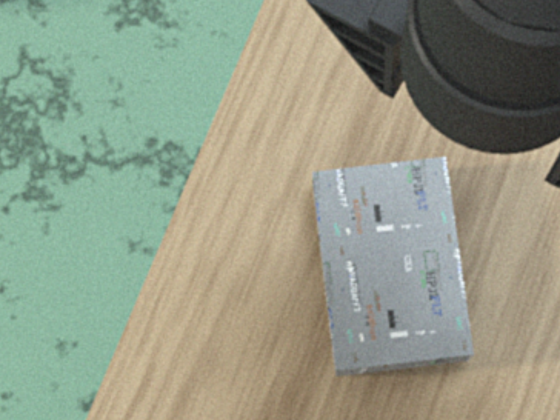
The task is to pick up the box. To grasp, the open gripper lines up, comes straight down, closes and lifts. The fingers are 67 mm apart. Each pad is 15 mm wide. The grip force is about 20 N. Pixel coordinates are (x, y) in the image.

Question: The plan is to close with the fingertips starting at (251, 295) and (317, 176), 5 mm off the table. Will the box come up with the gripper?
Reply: No
